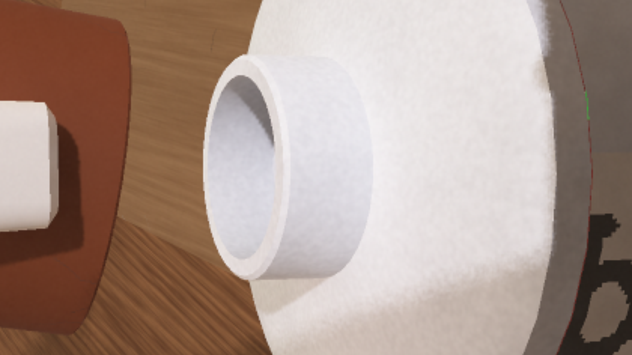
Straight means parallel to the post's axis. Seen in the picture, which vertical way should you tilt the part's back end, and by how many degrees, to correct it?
Down, 9°
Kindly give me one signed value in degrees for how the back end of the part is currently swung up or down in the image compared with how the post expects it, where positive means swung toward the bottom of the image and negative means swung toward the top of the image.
-9°
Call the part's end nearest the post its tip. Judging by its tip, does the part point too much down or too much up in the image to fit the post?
down
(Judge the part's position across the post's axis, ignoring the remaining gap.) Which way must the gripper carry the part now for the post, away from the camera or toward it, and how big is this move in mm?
Away from the camera, 6 mm.
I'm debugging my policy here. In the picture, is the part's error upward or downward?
Downward
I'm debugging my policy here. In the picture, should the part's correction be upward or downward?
Upward
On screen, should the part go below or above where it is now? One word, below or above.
above
